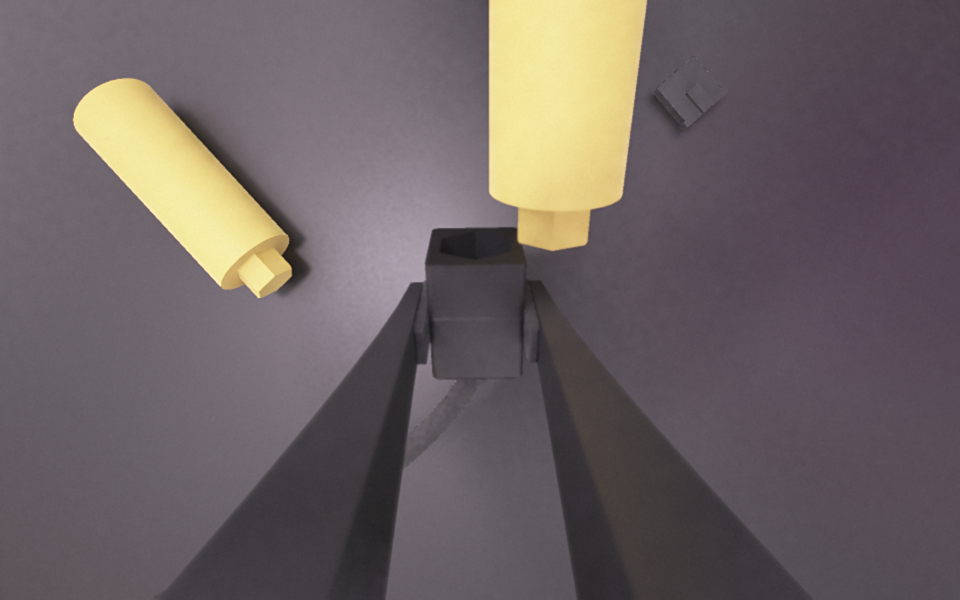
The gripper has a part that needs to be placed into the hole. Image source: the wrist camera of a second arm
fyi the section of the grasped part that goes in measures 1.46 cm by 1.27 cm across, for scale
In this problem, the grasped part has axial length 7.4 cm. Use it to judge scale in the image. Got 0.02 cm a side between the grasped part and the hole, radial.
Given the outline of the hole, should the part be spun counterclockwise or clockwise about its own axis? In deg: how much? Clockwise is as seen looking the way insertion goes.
8° counterclockwise

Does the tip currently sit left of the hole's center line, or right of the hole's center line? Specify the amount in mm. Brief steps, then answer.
Tip at [551, 237], hole at [475, 244]
Gap along the axis ≈ 0.1 mm
Pushed straight in, it lands at [551, 238]
Its miss has a component of 76.3 px right
Scale that way ≈ 5.31 px/mm
Offset = 76.3 / 5.31 = 14.4 mm
Final answer: 14.4 mm right

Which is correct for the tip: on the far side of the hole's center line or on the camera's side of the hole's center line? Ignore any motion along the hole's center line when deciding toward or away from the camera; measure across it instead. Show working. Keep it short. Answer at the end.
Tip at [551, 237], hole at [475, 244]
Gap along the axis ≈ 0.1 mm
Pushed straight in, it lands at [551, 238]
Its miss has a component of 7.4 px away from the camera
Scale that way ≈ 1.86 px/mm
Offset = 7.4 / 1.86 = 4.0 mm
Final answer: far side

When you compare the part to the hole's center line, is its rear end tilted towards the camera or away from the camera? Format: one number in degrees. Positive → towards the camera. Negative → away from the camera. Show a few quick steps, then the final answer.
Tip at [551, 237]
30 mm back along its center line: [562, 62]
If it were straight, that would be at [562, 62]
The difference has a component of 0.0 px away from the camera
At about 0.52 px/mm, that's 0.0 / 0.52 = 0.0 mm
Its rear end leans asin(0.0 / 30) = 0° that way
Final answer: 0

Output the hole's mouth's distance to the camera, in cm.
9.1 cm

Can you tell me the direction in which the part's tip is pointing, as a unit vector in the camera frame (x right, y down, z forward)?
[0.01, 0.89, 0.46]
